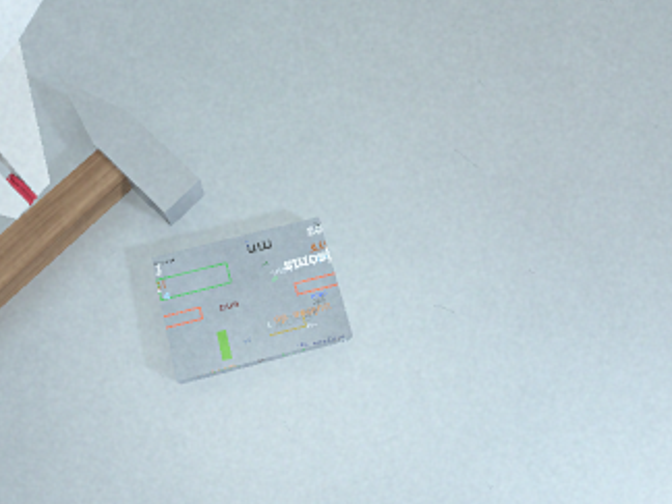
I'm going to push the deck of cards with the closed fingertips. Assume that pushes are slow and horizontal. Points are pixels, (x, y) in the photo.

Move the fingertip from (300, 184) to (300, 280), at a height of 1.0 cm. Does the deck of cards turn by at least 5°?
Yes
